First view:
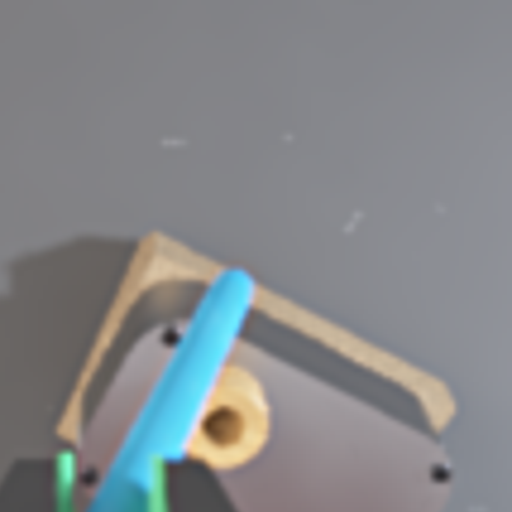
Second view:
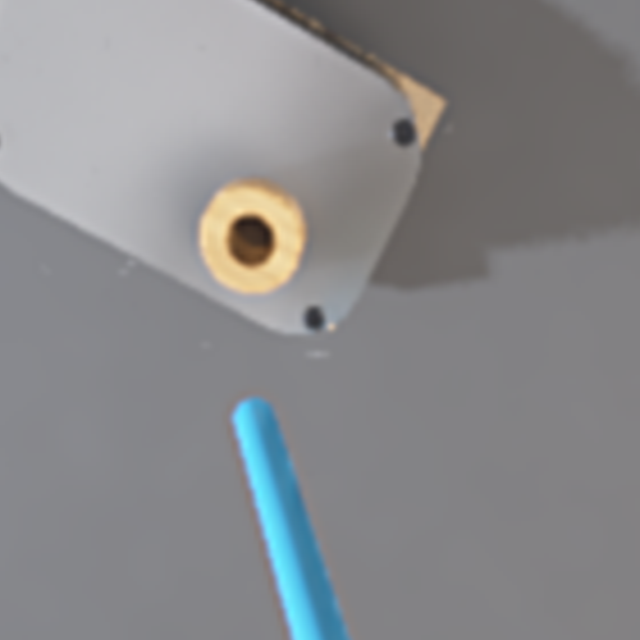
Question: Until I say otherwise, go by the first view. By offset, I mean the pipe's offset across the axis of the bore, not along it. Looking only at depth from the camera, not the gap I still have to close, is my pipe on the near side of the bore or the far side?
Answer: It's on the near side.
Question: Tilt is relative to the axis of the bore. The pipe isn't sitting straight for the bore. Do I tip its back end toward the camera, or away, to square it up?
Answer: Away
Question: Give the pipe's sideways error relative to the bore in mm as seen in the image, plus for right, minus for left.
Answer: +6 mm
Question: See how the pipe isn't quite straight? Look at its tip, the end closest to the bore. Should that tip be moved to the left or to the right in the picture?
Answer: Left
